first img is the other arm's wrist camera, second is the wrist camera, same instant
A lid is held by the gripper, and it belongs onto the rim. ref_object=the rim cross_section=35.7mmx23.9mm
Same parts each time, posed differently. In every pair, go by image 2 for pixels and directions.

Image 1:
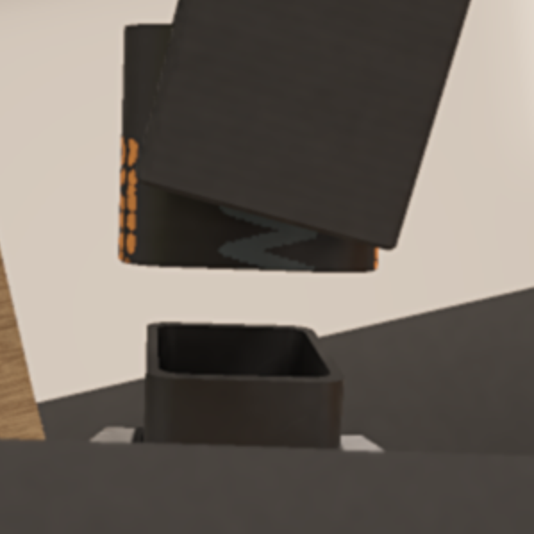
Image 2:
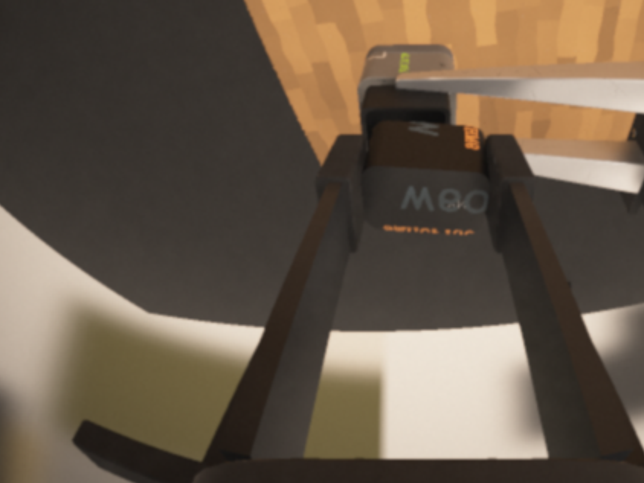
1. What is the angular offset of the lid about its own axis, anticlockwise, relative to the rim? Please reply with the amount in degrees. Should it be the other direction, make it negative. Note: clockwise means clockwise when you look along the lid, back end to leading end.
-2
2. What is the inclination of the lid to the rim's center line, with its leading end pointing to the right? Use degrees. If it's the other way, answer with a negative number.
3
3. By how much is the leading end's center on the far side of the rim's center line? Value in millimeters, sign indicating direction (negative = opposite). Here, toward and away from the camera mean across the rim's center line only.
0.1
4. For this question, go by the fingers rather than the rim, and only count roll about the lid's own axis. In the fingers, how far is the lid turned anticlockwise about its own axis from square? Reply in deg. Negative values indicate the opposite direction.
-2
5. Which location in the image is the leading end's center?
(427, 154)
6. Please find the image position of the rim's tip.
(405, 133)

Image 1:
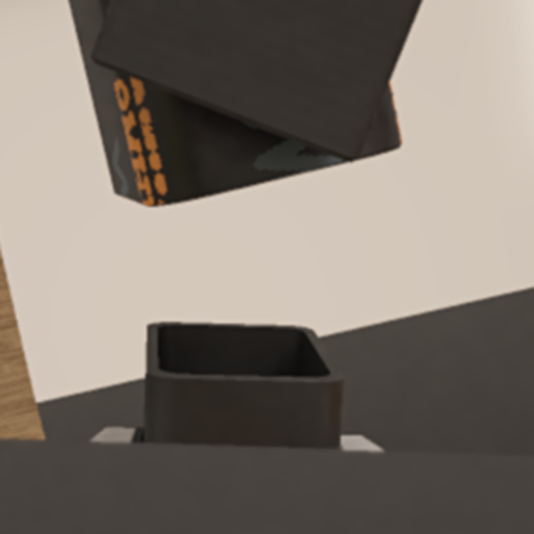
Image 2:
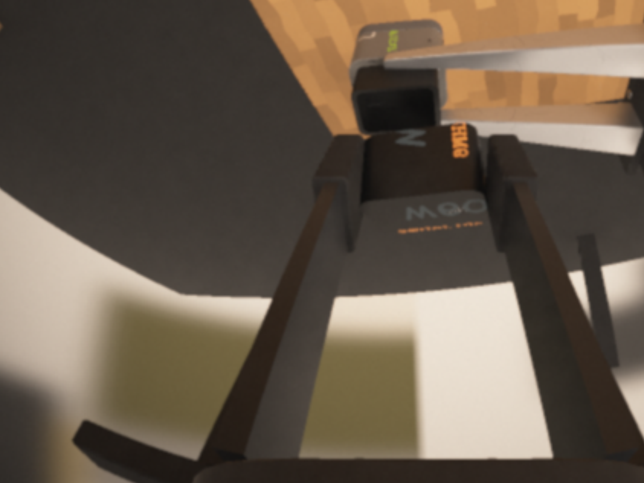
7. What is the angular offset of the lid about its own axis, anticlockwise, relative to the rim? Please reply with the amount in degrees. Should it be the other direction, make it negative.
8
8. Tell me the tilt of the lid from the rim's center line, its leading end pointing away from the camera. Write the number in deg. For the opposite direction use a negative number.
-15
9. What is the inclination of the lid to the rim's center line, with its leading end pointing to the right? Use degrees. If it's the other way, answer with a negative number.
-1
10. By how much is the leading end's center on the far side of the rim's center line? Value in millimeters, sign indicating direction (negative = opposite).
-0.8
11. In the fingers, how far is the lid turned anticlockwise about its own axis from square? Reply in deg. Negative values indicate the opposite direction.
13
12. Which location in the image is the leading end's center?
(425, 150)
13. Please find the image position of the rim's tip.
(396, 111)

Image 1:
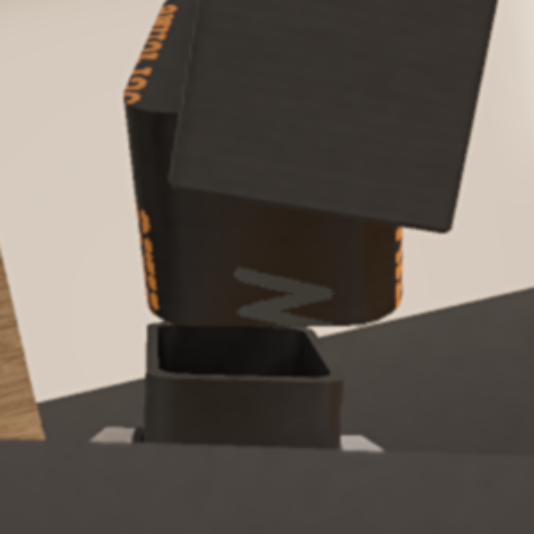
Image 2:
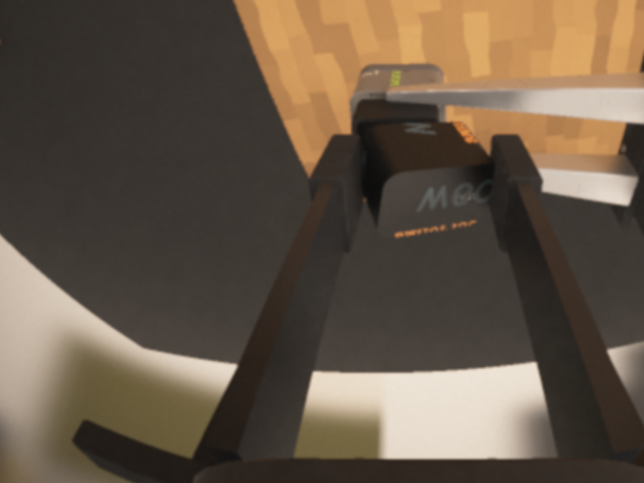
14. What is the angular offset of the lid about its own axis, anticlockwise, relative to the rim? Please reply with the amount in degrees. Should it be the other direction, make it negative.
-10
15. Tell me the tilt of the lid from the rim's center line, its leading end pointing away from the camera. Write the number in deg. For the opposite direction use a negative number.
-5
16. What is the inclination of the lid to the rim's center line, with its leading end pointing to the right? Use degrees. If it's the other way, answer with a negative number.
-21
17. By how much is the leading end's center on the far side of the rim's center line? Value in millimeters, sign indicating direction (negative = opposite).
-5.0
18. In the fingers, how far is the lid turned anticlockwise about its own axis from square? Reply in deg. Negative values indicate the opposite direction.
-11
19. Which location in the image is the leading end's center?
(413, 155)
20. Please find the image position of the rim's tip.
(395, 143)

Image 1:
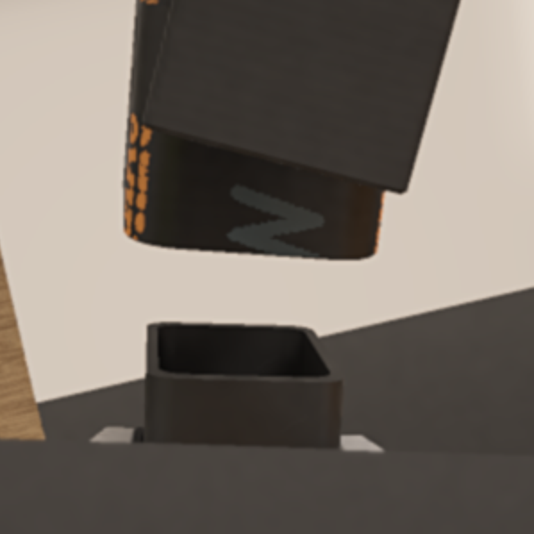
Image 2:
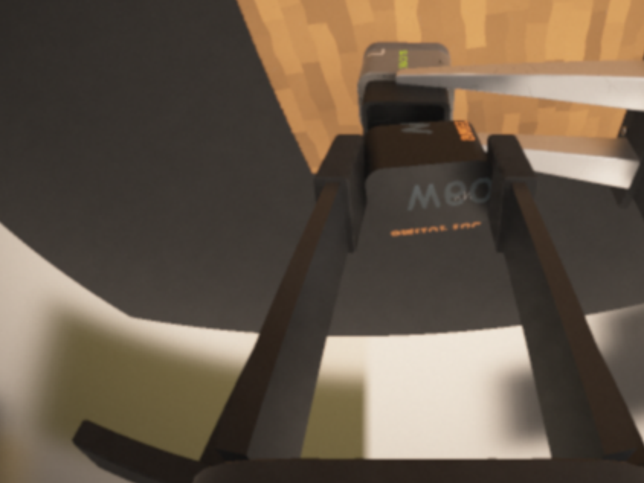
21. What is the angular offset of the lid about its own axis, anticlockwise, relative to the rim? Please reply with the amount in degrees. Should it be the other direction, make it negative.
2
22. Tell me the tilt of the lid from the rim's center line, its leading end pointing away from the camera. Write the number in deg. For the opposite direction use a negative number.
3
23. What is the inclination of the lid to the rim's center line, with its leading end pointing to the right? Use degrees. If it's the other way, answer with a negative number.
-6
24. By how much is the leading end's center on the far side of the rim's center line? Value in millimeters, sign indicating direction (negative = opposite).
1.0
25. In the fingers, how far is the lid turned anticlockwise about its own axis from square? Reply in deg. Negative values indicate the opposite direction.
0
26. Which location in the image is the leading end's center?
(420, 155)
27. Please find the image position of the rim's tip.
(405, 127)

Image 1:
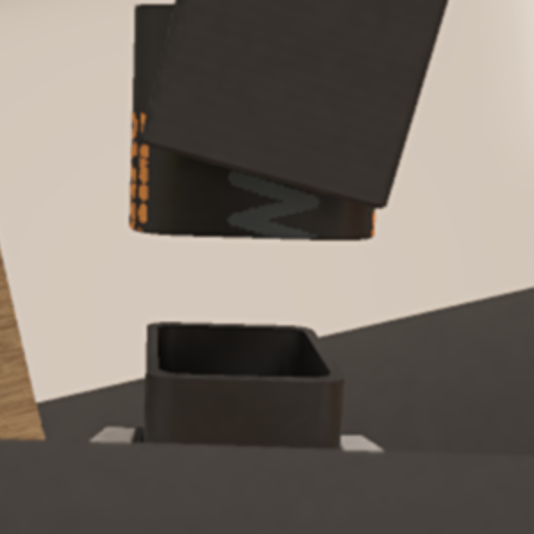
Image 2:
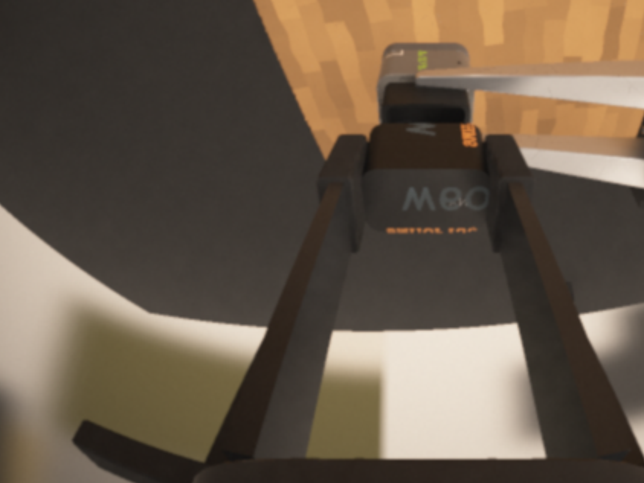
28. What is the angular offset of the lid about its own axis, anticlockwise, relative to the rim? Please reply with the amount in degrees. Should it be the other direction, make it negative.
0
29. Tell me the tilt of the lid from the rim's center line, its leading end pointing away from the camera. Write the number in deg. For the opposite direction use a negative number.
0
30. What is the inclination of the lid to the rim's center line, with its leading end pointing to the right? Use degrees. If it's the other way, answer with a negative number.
0
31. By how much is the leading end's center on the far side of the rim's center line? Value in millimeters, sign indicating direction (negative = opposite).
0.0
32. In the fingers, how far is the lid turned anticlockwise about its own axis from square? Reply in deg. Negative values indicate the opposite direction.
0
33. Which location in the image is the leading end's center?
(425, 154)
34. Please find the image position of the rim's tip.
(425, 129)

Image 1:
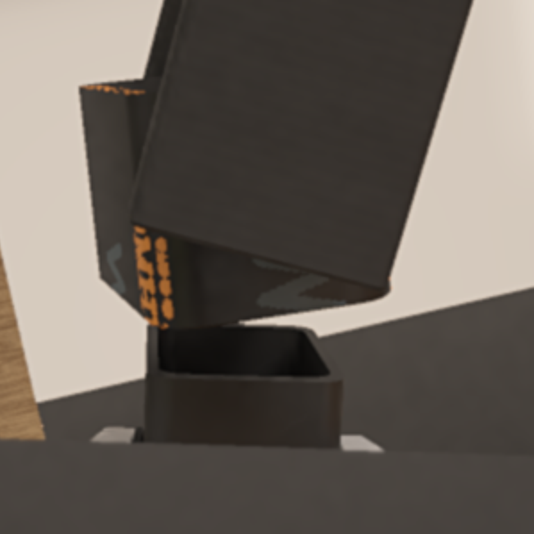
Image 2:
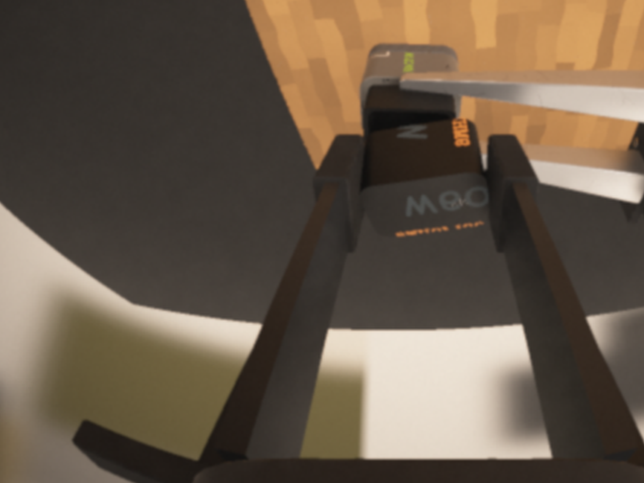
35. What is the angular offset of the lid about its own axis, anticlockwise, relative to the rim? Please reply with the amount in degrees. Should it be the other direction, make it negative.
13
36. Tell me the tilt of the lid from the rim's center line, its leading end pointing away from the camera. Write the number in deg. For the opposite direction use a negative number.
-7
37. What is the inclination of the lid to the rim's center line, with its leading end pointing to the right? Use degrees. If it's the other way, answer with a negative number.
-2
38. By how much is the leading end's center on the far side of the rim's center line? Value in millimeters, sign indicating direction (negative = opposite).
1.2
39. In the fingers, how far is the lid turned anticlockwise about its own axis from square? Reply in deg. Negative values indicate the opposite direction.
10
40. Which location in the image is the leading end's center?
(424, 153)
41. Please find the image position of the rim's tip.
(408, 135)
